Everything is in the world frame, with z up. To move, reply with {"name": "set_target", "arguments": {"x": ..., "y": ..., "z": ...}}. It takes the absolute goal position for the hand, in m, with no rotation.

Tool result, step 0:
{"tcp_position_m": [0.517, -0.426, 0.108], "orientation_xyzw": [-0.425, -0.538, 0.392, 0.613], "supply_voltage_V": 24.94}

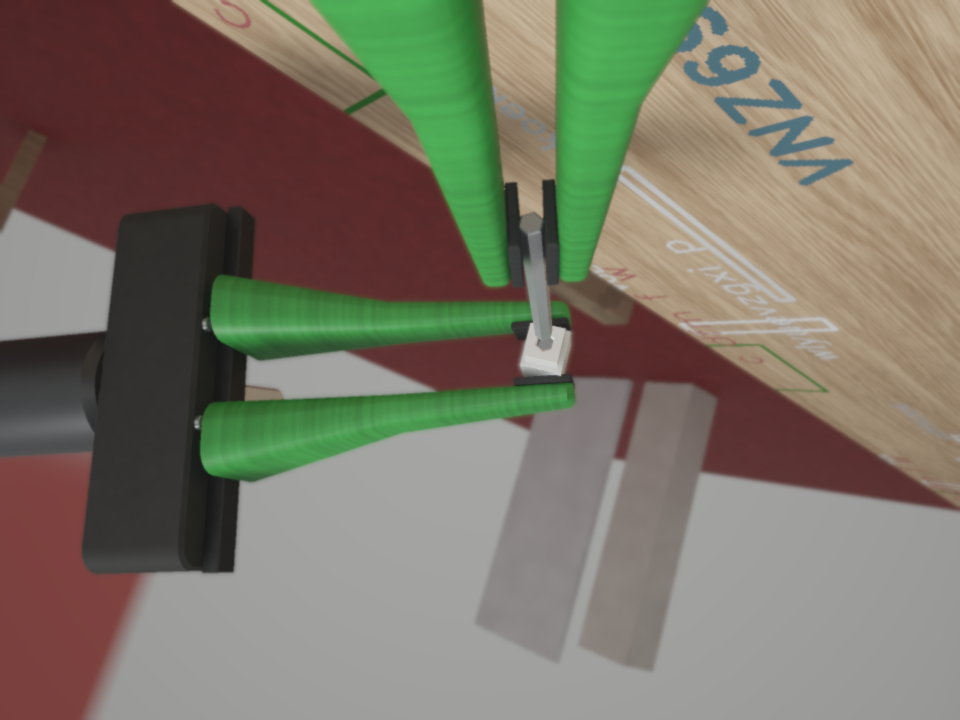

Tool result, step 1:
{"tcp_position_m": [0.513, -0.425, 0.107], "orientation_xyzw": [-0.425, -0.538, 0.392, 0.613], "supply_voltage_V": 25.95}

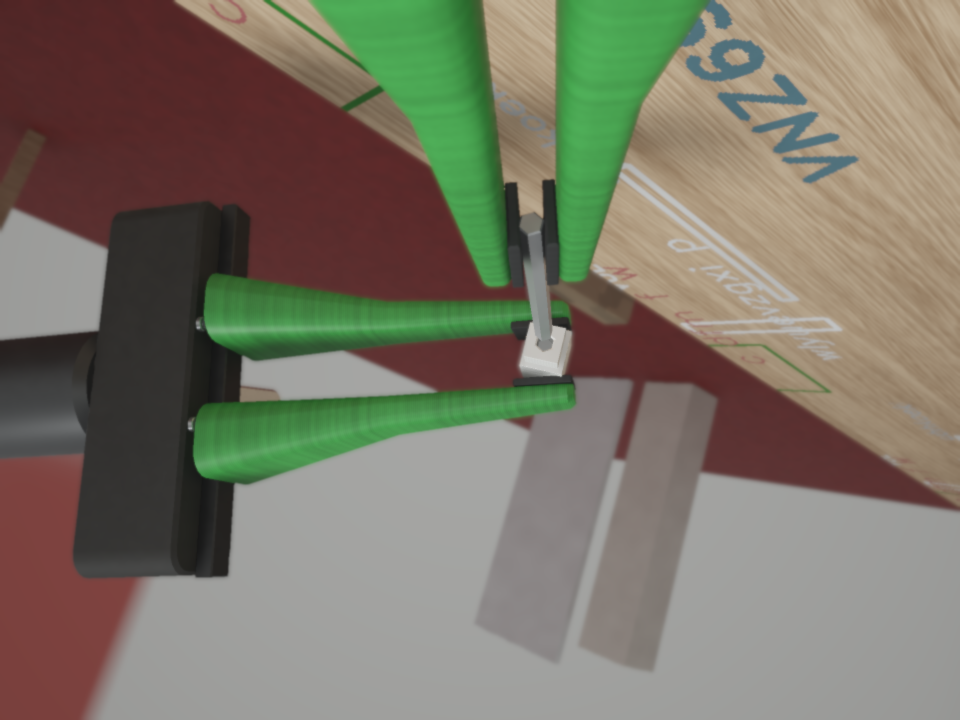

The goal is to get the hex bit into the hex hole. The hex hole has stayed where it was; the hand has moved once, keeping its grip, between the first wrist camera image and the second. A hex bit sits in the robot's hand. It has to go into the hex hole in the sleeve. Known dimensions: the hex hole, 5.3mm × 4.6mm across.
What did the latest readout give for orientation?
[-0.425, -0.538, 0.392, 0.613]
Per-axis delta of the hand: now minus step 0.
[-0.004, 0.001, -0.001]
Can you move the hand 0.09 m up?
{"name": "set_target", "arguments": {"x": 0.513, "y": -0.425, "z": 0.197}}
